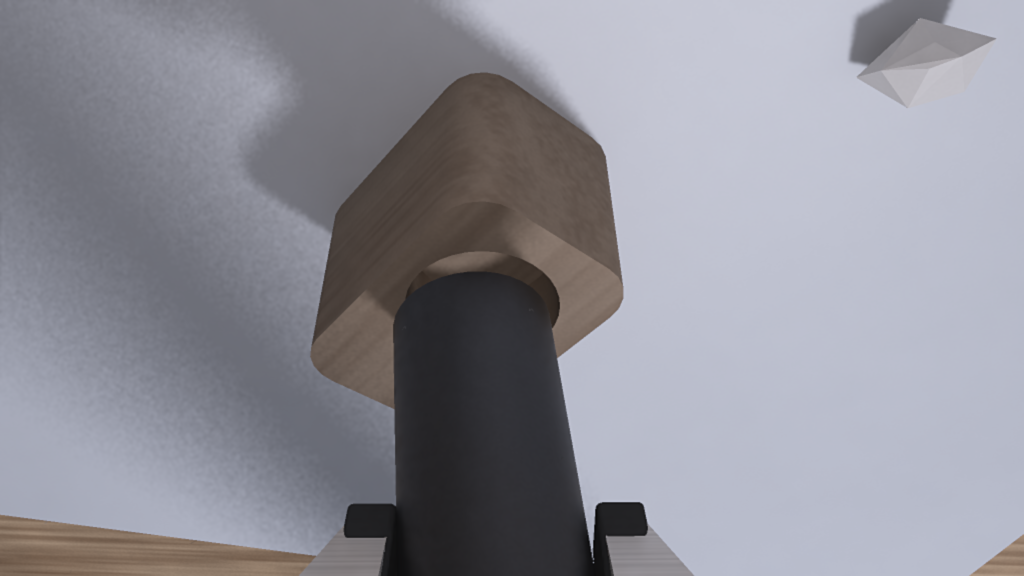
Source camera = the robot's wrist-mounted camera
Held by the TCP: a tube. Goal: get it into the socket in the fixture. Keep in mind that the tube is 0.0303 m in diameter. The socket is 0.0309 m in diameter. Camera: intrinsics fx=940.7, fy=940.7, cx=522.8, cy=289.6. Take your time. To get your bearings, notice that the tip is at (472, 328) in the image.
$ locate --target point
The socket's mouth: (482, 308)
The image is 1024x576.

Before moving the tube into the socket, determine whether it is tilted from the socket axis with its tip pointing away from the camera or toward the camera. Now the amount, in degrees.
0.4° away
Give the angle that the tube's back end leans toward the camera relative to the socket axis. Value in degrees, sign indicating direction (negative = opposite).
0.4
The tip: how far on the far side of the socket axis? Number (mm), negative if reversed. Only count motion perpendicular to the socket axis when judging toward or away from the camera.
-2
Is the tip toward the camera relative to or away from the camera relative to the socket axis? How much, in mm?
2 mm toward
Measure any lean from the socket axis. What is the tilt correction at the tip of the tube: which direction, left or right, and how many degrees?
Right, 5.1°
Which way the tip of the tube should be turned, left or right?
It should be turned to the right.
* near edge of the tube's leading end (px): (472, 271)
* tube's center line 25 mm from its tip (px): (482, 433)
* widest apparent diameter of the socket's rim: 155 px
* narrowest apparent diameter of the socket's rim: 107 px
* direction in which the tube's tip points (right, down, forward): [-0.11, -0.70, 0.70]
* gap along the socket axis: 7 mm
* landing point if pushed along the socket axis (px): (472, 302)
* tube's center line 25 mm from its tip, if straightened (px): (469, 434)
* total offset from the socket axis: 2 mm
